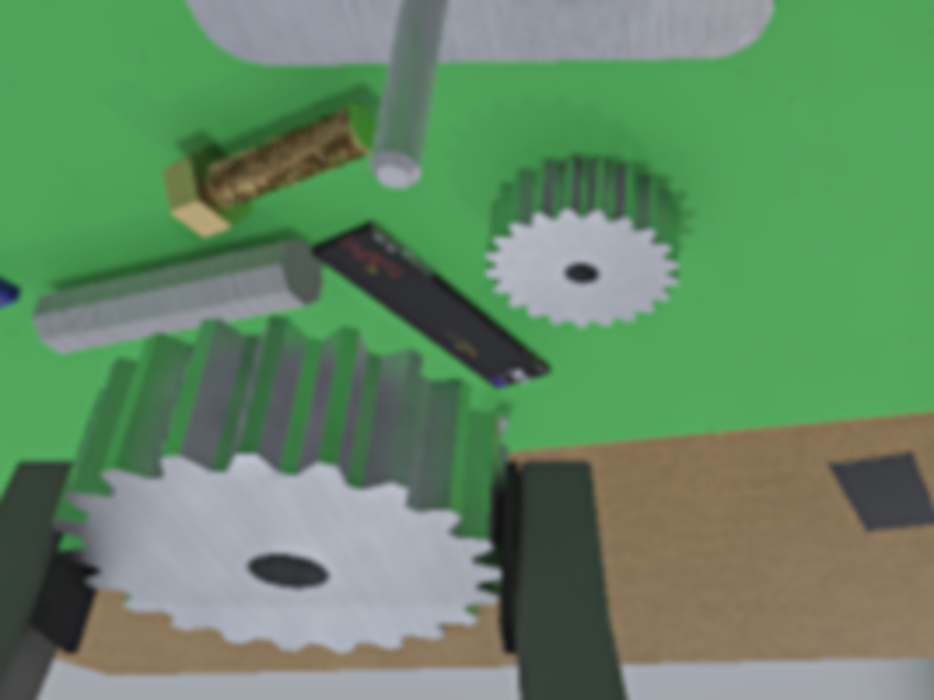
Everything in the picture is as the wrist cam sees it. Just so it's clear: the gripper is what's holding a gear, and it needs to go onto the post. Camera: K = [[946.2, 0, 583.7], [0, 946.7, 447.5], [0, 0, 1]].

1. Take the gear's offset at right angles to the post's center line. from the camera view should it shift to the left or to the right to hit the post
to the right
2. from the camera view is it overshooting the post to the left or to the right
to the left
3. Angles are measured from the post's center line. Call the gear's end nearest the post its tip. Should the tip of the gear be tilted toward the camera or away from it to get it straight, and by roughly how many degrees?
Toward the camera, 8°
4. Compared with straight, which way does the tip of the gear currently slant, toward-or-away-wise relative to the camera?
Away from the camera
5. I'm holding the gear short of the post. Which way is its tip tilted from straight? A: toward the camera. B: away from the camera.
B
